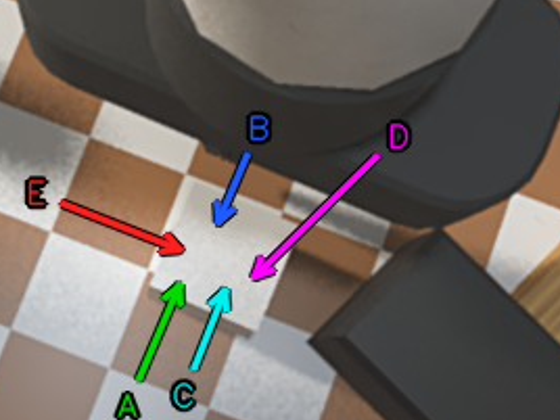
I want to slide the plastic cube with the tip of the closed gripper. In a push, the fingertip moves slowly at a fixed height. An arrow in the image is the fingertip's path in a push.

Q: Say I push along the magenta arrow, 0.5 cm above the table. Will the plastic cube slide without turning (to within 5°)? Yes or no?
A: No
